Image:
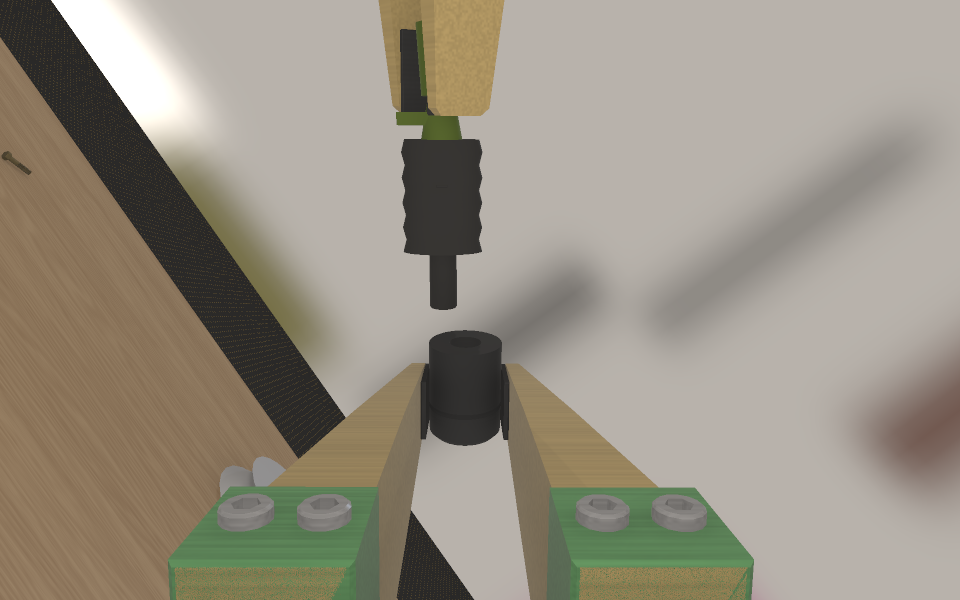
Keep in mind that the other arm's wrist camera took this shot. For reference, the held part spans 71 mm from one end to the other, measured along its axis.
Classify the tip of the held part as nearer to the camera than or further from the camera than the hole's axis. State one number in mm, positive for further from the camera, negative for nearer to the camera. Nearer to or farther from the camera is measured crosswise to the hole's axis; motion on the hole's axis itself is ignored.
+10
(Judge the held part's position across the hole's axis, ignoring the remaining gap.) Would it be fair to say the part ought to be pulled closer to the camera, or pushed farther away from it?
pulled
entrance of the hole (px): (465, 342)
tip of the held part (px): (443, 306)
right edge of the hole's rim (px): (481, 342)
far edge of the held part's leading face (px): (443, 302)
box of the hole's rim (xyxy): [449, 336, 481, 347]
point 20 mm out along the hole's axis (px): (466, 266)
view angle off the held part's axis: 74°
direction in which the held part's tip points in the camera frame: [0.00, 0.97, 0.26]
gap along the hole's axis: 7 mm
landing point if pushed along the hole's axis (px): (443, 330)
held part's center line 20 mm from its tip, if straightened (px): (443, 233)
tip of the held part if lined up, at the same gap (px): (465, 317)
